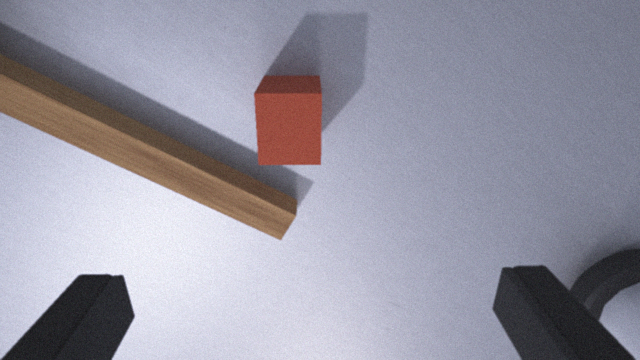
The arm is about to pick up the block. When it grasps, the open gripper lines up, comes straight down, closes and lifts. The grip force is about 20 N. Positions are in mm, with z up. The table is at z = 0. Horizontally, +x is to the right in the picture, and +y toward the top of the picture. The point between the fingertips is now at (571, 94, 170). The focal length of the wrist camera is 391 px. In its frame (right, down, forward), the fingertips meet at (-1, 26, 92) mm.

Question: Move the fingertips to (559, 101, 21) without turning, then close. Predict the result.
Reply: It's held firmly, and lifts cleanly.

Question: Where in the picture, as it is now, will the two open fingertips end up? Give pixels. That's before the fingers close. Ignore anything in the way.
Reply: (216, 104) and (366, 102)

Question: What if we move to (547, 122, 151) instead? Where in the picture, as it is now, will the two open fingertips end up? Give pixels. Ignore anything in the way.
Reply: (42, 154) and (391, 149)
